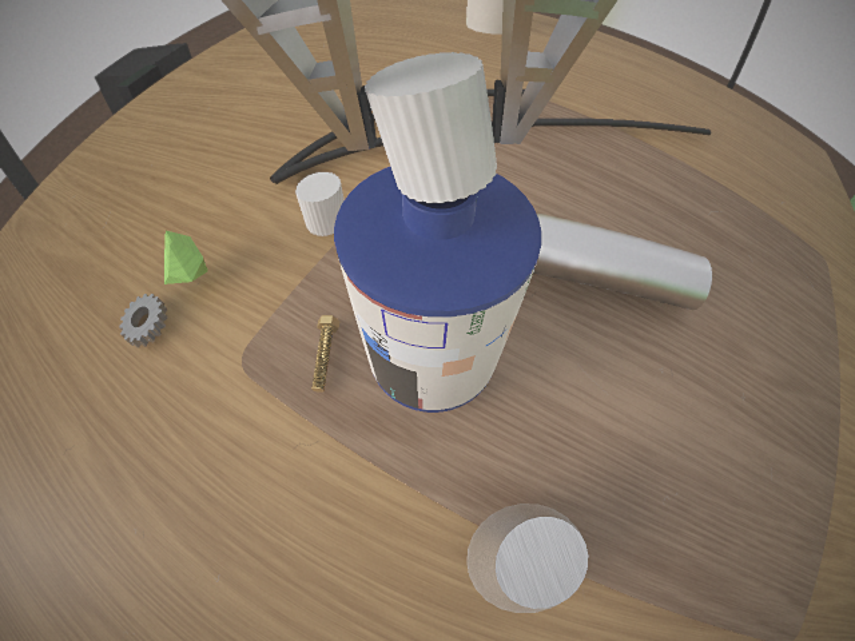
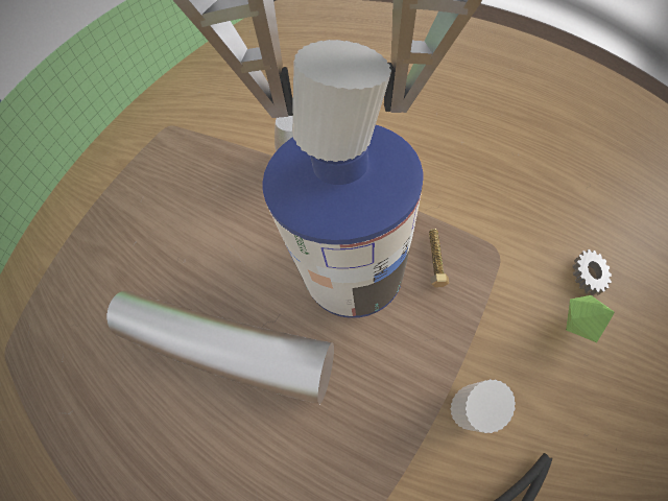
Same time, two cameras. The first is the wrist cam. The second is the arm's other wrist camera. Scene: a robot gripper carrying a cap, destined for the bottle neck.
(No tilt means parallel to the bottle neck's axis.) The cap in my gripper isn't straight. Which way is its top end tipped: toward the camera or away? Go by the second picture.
Toward the camera.
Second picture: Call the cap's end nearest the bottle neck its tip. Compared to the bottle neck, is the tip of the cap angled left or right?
Left.
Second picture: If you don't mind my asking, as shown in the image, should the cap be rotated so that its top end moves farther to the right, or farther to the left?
Its top end should move 12° farther to the left.
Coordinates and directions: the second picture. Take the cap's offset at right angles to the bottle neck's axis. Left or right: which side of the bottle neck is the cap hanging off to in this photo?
left
